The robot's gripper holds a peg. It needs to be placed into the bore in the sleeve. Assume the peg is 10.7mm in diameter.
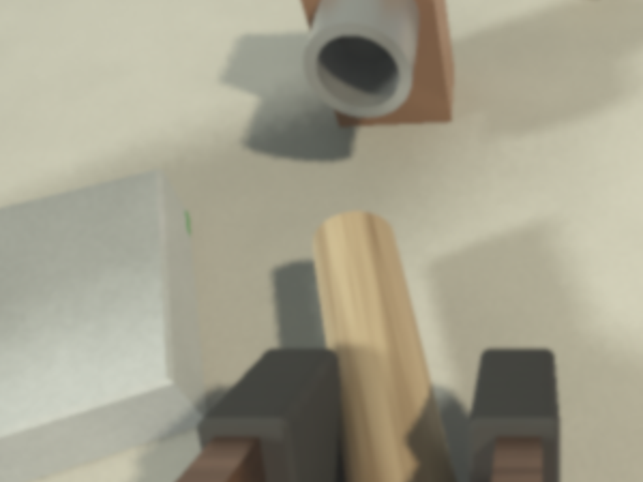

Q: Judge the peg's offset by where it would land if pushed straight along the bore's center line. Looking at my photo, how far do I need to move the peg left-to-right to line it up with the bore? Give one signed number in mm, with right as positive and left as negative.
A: -3.9 mm

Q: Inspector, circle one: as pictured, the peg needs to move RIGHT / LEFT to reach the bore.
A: Left

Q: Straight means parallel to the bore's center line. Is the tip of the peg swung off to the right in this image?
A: No.

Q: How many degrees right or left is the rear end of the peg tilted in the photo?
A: 14.3° right.

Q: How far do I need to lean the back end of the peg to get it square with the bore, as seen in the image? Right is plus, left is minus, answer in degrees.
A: -14.3°

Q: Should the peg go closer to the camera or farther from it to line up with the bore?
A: Closer

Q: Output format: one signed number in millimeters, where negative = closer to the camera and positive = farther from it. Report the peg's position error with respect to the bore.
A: 9.0
